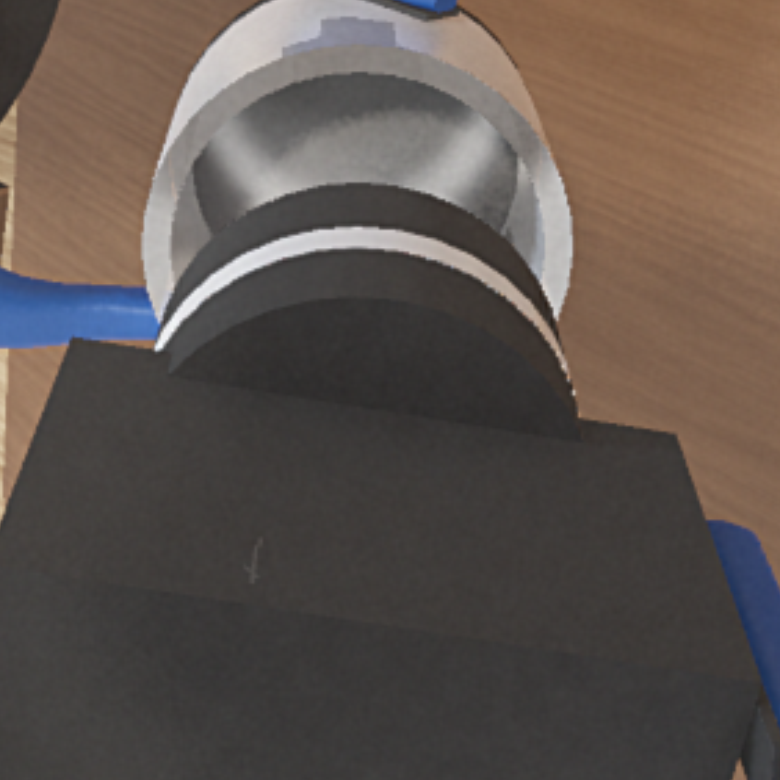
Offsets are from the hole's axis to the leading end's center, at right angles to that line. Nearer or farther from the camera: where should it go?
nearer
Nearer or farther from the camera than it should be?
farther
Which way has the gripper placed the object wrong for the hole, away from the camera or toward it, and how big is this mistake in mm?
Away from the camera, 2.5 mm.
